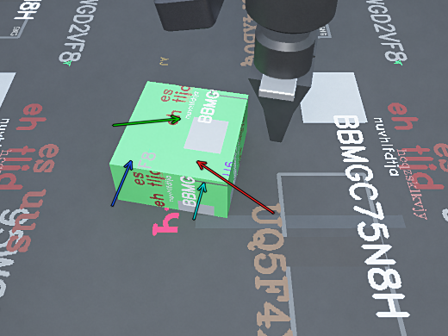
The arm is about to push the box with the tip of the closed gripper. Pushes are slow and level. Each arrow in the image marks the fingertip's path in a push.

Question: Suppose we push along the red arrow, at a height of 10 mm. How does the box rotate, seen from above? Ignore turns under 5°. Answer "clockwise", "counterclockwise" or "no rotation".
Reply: no rotation
